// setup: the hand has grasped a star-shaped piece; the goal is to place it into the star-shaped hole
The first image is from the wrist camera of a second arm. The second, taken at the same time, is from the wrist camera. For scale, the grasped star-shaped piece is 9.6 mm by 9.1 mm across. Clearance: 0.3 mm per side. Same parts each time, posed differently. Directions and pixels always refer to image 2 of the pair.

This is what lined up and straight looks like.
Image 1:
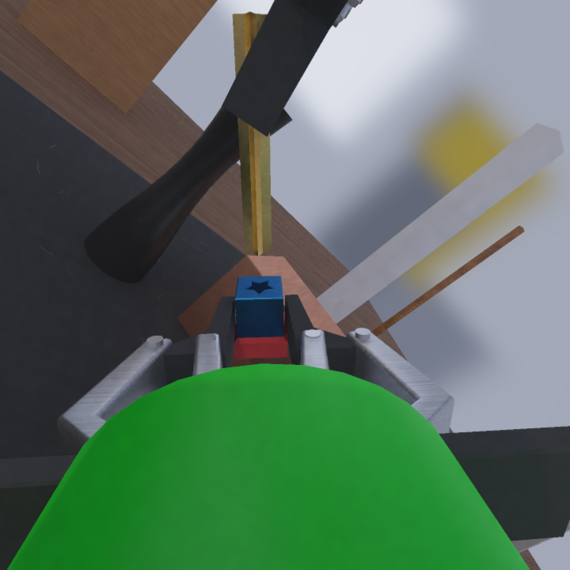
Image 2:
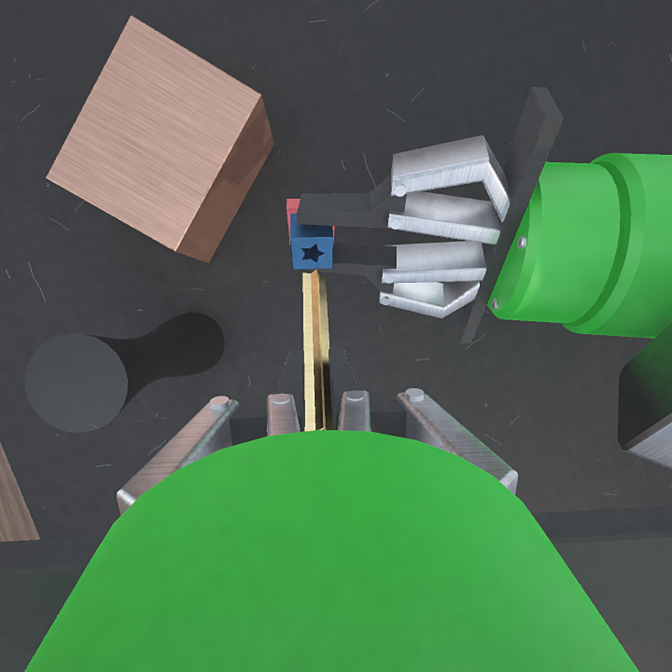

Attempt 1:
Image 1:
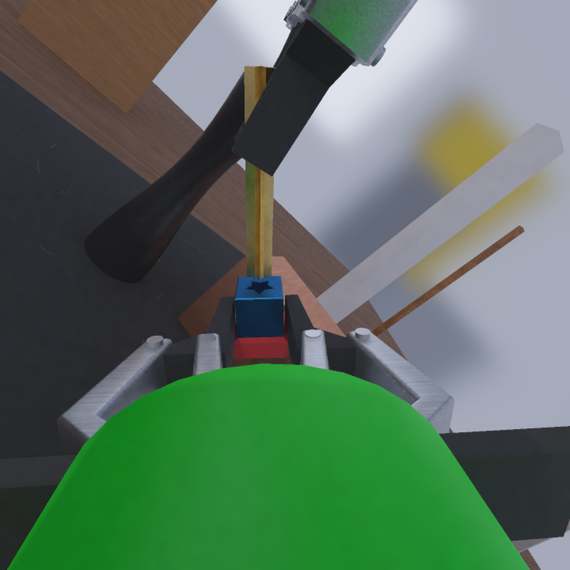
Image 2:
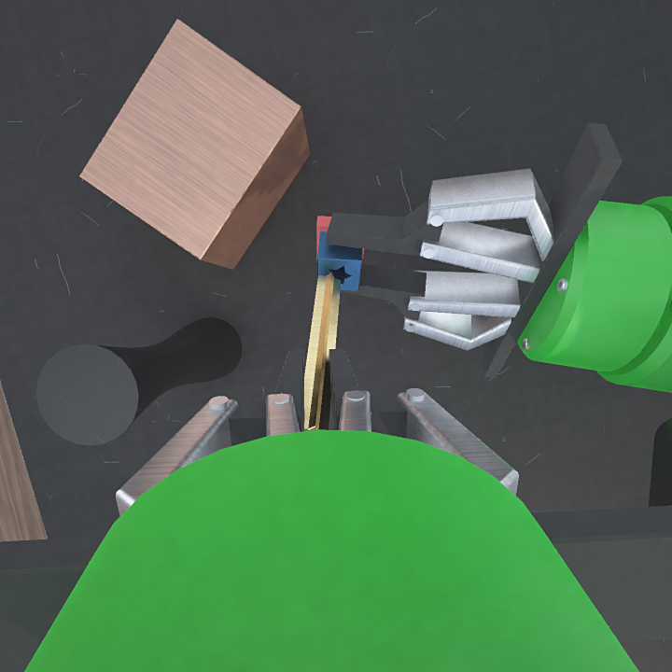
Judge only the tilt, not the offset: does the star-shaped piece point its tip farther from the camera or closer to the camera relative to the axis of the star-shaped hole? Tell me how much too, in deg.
Farther, 2 deg
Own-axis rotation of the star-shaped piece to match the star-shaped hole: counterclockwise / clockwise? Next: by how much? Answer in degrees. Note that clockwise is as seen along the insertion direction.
Clockwise, 5 deg
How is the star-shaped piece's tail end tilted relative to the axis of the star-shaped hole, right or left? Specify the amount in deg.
Left, 1 deg
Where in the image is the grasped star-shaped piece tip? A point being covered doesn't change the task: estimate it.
(328, 280)
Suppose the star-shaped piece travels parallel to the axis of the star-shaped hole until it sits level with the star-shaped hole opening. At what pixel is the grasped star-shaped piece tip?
(329, 275)
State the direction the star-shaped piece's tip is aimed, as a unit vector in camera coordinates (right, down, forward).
[0.07, -0.76, 0.64]
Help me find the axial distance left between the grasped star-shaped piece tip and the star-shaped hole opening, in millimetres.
3 mm
